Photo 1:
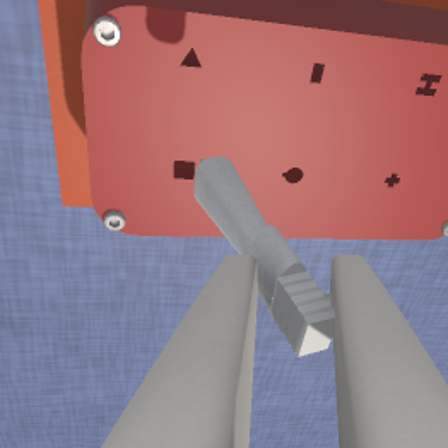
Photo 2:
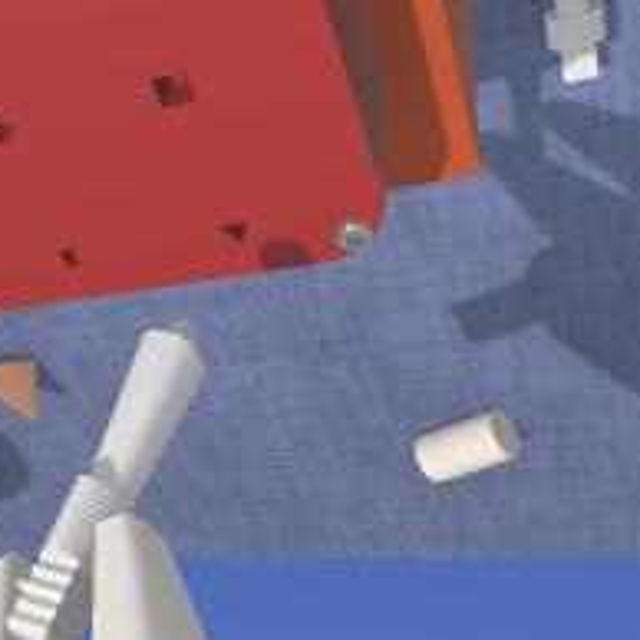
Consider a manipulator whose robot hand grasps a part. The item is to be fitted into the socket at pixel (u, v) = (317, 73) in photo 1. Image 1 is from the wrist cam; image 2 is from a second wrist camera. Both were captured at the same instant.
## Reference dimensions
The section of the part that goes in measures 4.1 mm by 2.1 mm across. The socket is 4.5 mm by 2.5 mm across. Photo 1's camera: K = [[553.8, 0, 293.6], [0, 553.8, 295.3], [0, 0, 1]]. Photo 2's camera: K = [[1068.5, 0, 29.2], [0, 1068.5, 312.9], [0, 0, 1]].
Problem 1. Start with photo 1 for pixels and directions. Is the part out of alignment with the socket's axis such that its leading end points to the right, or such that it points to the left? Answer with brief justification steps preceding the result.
Leading end at [204, 167]
30 mm back along its center line: [270, 265]
If it were straight, that would be at [223, 273]
The difference has a component of 45.4 px to the right
At about 6.14 px/mm, that's 45.4 / 6.14 = 7.4 mm
Its back end leans asin(7.4 / 30) = 14° that way, so its leading end points to the left
=> left
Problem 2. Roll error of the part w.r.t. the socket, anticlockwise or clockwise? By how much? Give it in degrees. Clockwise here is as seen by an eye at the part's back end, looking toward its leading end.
0 degrees
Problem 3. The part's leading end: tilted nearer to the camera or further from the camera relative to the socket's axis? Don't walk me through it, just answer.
nearer
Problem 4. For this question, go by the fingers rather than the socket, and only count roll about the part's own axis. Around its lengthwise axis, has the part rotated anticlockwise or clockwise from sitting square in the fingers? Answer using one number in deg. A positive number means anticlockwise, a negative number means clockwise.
-12
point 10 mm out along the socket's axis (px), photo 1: [328, 94]
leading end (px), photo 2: [187, 327]
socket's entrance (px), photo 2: [70, 258]
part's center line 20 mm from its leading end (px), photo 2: [129, 452]
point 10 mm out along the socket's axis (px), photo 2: [57, 303]
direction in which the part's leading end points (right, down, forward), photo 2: [0.43, -0.77, 0.46]
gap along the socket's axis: 27.2 mm
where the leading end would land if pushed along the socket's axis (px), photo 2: [211, 189]
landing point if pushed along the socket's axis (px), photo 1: [192, 100]
